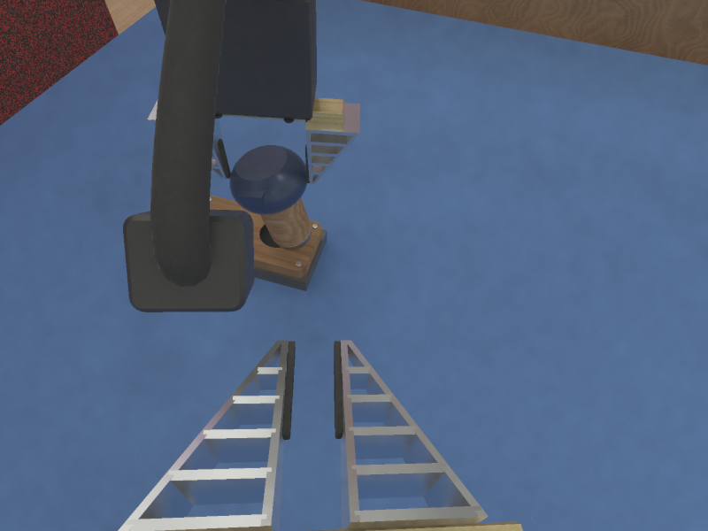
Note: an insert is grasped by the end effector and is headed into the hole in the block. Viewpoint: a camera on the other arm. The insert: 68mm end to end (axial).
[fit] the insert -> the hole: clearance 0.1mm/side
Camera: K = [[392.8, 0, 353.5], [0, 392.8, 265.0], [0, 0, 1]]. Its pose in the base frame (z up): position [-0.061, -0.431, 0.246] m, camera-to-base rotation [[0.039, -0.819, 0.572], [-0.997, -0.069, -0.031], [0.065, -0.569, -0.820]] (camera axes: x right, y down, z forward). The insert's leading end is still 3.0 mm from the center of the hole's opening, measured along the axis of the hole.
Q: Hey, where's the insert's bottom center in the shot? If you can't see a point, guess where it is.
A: (294, 236)
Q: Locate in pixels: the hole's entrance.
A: (278, 233)
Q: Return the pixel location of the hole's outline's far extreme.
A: (276, 219)
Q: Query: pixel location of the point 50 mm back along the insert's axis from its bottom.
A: (271, 185)
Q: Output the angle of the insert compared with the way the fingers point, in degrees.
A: 13.0 degrees
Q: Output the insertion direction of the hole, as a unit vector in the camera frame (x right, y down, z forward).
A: [-0.06, 0.57, 0.82]
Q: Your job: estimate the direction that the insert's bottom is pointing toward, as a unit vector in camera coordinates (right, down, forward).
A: [0.16, 0.58, 0.80]
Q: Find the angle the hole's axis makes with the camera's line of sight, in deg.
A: 39.8 degrees
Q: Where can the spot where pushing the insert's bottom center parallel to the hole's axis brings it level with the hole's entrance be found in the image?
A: (294, 238)
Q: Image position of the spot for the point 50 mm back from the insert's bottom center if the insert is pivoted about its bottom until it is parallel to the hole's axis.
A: (289, 185)
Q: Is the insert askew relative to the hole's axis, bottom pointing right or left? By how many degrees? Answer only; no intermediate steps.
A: right, 12.5 degrees
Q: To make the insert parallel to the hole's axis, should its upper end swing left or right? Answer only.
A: right
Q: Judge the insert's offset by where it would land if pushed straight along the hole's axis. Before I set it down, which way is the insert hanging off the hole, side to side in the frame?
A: Right
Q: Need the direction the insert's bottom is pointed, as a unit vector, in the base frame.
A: [-0.01, -0.22, -0.97]
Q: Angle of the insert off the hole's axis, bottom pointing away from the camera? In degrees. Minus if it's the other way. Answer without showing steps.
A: -3.5
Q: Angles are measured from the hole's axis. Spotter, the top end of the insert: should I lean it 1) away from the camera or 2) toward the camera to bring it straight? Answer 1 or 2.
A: 2
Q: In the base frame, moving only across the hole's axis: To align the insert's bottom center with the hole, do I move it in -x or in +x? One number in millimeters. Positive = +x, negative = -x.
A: 4.2
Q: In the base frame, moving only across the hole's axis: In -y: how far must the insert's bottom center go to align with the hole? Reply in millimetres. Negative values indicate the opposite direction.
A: -12.4
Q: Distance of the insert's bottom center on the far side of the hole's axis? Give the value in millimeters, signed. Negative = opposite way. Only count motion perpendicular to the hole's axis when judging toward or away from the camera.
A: -6.9
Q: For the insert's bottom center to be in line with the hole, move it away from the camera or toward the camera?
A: away
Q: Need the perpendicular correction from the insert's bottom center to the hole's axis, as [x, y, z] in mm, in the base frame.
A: [4.2, 12.4, 0.0]
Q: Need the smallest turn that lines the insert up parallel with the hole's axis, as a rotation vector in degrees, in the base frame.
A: [13, -1, 0]
